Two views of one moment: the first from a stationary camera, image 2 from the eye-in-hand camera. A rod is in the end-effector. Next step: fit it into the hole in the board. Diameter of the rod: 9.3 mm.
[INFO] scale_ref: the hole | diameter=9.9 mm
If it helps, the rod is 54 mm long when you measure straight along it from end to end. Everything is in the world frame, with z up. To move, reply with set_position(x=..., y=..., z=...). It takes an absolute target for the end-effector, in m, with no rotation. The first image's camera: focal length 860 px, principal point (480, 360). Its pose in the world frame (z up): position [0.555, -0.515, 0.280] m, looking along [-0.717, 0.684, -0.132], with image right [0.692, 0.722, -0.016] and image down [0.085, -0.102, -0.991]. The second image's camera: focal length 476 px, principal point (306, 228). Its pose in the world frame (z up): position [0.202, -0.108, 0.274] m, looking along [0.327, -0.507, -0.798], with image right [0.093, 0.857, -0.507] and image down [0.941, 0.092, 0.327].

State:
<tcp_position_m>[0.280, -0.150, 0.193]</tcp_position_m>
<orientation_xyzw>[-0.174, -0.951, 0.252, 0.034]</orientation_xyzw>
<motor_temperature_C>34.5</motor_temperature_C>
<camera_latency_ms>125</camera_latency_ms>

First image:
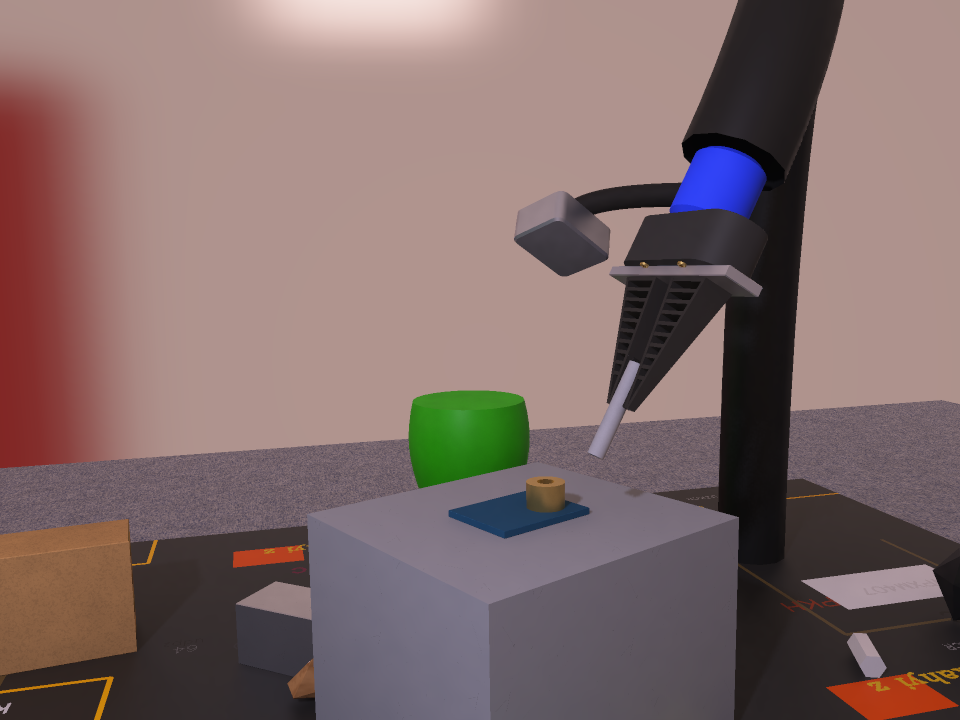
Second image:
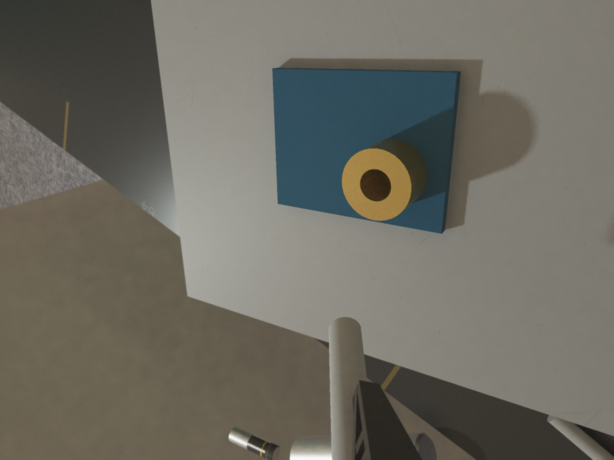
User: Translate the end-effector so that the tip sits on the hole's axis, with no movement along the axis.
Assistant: set_position(x=0.243, y=-0.148, z=0.193)
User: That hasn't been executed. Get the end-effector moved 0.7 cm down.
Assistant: set_position(x=0.280, y=-0.150, z=0.186)
